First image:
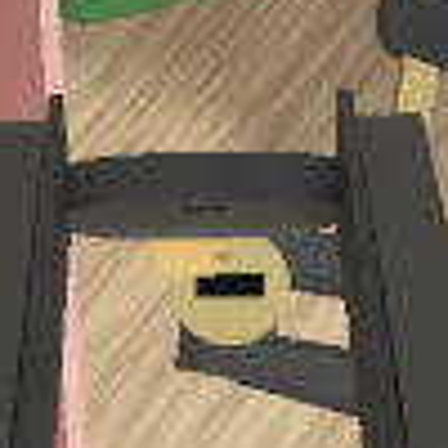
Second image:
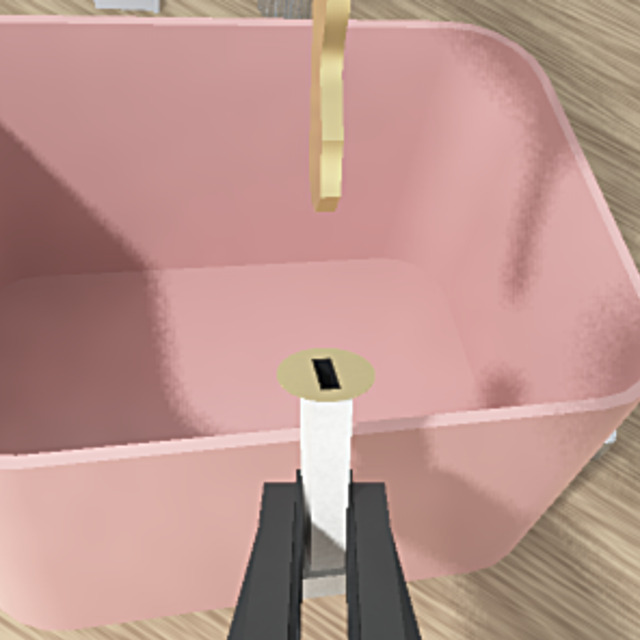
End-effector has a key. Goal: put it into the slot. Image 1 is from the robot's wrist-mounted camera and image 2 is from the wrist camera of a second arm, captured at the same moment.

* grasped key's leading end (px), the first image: (188, 264)
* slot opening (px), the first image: (229, 284)
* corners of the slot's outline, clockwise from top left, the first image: (194, 272), (264, 272), (264, 297), (193, 297)
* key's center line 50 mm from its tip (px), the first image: (207, 181)
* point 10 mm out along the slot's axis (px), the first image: (230, 276)
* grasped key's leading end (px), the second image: (323, 207)
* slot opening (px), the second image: (326, 374)
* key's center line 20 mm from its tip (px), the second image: (330, 25)
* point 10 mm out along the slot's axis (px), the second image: (327, 307)
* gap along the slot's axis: 21.2 mm
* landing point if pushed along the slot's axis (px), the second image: (321, 357)
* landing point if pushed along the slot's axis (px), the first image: (190, 284)
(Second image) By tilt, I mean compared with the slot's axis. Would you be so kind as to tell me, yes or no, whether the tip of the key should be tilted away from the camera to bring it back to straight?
No
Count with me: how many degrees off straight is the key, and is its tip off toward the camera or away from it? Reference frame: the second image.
2 degrees, away from the camera.
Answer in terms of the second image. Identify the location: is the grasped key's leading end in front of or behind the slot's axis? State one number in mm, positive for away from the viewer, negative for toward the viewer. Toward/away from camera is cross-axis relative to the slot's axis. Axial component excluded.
+4.2
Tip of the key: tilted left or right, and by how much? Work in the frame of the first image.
Left by 2°
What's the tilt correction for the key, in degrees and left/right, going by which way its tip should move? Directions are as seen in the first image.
2° right
